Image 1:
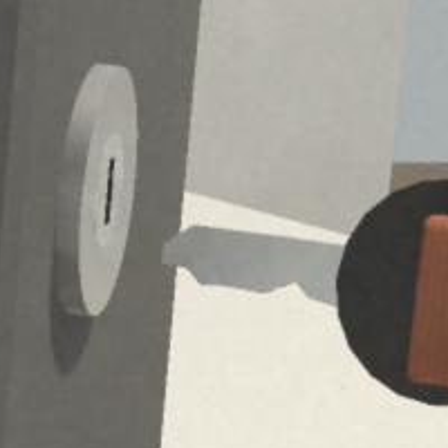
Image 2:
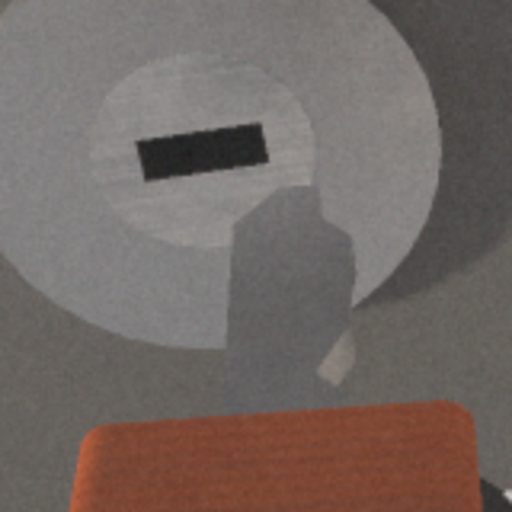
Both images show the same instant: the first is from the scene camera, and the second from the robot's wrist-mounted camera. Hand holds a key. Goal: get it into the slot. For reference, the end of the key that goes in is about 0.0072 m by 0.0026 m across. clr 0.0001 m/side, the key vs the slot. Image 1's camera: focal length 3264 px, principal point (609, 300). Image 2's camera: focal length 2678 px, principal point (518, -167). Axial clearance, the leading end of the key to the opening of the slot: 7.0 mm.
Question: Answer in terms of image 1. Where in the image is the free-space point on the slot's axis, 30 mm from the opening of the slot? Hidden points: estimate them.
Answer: (377, 223)

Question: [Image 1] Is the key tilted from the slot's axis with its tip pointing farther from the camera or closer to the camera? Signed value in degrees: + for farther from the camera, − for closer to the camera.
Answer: +6

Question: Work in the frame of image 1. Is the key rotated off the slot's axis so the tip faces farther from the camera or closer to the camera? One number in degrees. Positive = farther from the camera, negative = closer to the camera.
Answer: +6

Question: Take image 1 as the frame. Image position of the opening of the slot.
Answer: (109, 191)

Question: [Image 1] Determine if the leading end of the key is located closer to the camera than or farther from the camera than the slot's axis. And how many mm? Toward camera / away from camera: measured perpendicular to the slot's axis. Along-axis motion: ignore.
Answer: 1 mm farther

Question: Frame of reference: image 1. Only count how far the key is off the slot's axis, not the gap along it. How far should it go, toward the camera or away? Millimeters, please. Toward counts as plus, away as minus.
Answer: +1 mm

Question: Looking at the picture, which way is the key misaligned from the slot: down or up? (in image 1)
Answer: Down

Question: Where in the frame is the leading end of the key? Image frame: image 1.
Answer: (166, 253)

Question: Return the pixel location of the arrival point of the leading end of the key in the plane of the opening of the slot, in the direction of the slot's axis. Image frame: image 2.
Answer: (305, 139)

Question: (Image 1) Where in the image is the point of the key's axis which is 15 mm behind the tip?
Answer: (296, 271)

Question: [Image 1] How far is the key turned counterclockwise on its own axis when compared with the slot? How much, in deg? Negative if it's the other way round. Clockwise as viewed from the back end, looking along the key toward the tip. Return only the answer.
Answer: -5

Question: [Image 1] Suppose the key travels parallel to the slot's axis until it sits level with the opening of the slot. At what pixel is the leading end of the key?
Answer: (104, 245)

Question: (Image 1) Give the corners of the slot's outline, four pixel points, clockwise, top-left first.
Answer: (109, 159), (114, 156), (109, 222), (103, 226)

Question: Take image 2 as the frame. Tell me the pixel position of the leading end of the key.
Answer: (301, 204)

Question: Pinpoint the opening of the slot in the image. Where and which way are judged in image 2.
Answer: (202, 151)

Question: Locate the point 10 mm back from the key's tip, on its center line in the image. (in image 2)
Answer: (298, 324)

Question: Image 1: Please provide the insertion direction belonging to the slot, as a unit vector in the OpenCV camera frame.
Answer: [-0.99, -0.12, 0.05]

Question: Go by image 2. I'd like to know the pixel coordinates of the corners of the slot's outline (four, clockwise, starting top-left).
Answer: (135, 140), (260, 121), (270, 162), (145, 181)

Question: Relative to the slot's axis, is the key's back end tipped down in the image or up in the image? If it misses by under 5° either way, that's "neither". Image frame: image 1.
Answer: neither

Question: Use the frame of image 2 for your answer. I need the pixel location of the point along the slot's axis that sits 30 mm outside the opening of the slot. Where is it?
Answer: (158, 478)
